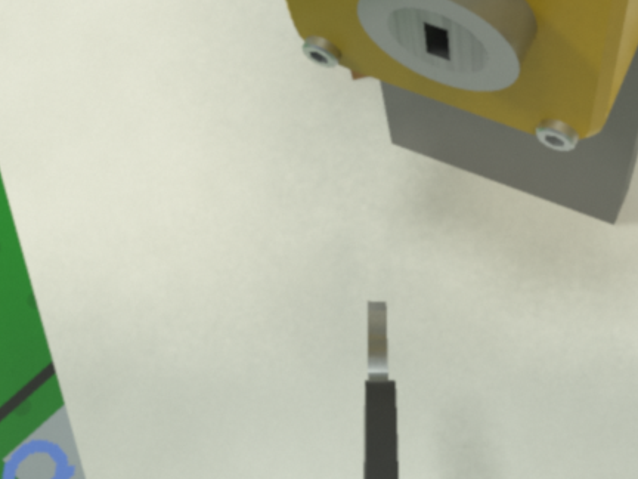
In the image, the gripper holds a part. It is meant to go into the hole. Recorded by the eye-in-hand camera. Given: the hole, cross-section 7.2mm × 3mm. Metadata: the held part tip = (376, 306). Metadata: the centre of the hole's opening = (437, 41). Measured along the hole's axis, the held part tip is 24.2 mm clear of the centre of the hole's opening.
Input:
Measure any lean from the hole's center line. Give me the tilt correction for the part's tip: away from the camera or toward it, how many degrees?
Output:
Toward the camera, 29.8°
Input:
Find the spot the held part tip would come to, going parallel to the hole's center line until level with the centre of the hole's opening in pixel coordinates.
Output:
(446, 153)
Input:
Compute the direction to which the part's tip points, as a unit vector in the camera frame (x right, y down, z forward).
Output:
[0.00, -0.74, 0.67]
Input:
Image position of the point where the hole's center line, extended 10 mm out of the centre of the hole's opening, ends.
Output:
(402, 114)
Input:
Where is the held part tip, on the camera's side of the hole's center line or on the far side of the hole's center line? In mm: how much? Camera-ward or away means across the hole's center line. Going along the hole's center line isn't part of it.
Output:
far side, 30 mm
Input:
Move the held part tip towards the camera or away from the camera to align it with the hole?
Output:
towards
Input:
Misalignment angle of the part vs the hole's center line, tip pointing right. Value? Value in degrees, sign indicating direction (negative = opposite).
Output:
-18.6
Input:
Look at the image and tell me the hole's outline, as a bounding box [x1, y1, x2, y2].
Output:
[423, 21, 450, 60]
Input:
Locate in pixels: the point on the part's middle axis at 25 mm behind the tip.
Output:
(379, 464)
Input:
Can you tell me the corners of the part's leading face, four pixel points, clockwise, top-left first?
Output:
(367, 301), (386, 301), (385, 310), (367, 310)
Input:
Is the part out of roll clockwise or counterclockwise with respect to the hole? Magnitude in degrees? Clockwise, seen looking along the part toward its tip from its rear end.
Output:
clockwise, 1.4 degrees
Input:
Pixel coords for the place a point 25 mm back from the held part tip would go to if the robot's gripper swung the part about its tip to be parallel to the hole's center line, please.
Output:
(298, 476)
